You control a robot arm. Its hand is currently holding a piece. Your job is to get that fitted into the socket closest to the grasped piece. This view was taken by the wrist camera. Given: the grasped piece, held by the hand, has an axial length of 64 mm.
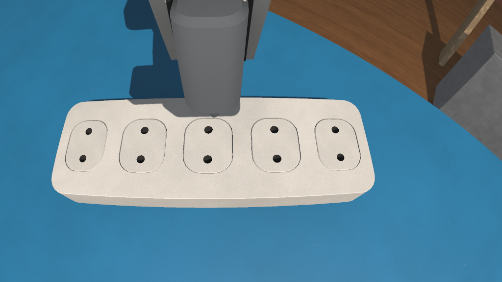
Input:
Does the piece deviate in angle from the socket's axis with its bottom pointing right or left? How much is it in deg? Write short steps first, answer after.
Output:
Bottom at (214, 97)
50 mm back along its center line: (212, 15)
If it were straight, that would be at (210, 15)
The difference has a component of 1.3 px right
At about 2.88 px/mm, that's 1.3 / 2.88 = 0.5 mm
Its top leans asin(0.5 / 50) = 1° that way, so its bottom points left
Answer: 1° left
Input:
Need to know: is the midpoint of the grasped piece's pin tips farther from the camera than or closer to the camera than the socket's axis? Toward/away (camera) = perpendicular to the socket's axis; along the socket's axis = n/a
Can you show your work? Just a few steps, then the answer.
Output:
Bottom at (214, 97), socket at (208, 144)
Gap along the axis ≈ 33.1 mm
Pushed straight in, it lands at (216, 130)
Its miss has a component of 13.1 px farther from the camera
Scale that way ≈ 1.51 px/mm
Offset = 13.1 / 1.51 = 8.7 mm
Answer: Farther
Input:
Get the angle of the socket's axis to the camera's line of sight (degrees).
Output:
26
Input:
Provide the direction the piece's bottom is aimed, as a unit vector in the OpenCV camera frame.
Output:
[-0.08, 0.45, 0.89]
